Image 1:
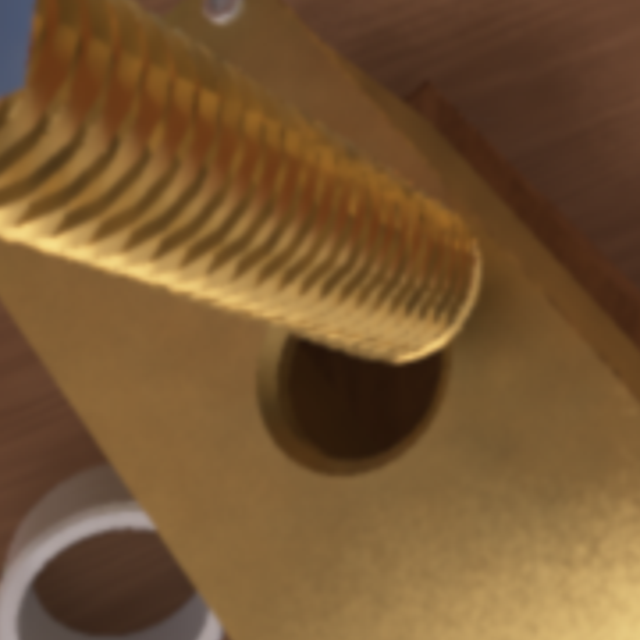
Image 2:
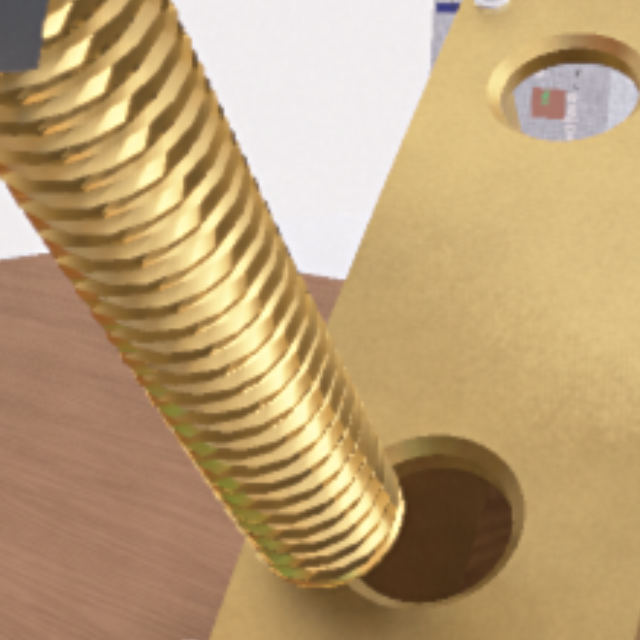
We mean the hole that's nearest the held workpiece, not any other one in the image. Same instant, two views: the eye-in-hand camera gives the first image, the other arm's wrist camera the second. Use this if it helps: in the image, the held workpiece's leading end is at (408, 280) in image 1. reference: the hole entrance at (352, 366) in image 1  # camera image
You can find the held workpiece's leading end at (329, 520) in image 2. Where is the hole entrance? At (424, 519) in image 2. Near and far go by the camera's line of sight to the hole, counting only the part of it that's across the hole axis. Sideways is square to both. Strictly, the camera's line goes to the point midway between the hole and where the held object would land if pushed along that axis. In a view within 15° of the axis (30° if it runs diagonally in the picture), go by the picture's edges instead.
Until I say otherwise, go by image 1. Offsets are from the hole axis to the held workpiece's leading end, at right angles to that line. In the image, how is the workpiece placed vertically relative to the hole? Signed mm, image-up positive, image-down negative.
+11 mm
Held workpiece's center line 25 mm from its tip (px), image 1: (316, 236)
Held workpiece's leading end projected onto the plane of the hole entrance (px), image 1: (411, 281)
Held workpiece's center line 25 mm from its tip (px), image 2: (266, 412)
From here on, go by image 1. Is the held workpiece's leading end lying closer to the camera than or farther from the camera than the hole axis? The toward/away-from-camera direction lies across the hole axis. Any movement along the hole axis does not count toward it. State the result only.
Closer
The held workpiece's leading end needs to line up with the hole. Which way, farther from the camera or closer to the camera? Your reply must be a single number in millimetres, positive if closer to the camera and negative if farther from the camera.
-3
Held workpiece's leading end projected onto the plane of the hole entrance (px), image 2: (331, 524)
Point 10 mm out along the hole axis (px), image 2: (407, 476)
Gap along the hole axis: 1 mm
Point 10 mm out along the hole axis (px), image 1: (316, 358)
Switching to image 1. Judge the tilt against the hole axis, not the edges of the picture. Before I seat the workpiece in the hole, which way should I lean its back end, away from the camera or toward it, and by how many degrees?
Toward the camera, by 2 degrees.
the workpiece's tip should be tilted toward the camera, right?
no
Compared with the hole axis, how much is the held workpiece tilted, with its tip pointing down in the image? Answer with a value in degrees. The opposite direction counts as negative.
+1
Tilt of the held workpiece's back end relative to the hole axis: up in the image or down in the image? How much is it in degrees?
1° up
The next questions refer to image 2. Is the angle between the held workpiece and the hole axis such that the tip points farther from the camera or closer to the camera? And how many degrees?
1° farther
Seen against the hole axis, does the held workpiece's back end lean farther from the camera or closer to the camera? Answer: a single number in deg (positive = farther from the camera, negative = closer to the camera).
-1
